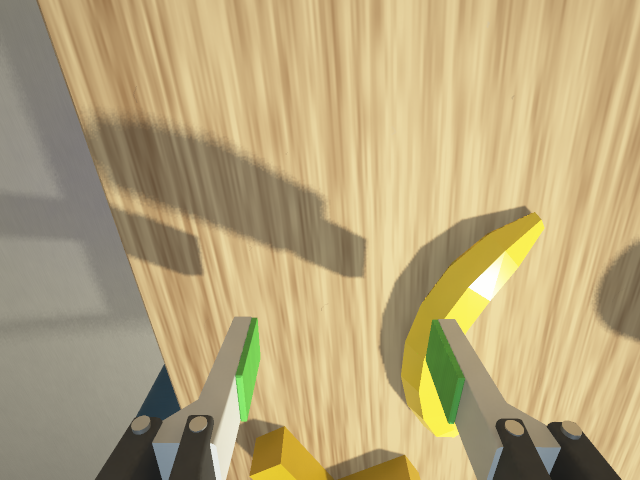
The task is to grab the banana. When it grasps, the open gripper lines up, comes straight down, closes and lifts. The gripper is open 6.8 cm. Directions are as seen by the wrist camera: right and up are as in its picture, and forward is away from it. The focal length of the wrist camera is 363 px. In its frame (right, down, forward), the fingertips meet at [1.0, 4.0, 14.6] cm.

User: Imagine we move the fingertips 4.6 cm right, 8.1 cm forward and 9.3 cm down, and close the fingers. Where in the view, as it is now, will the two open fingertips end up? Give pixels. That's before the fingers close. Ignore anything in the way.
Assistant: [355, 452] and [464, 453]

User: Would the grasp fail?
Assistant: Yes
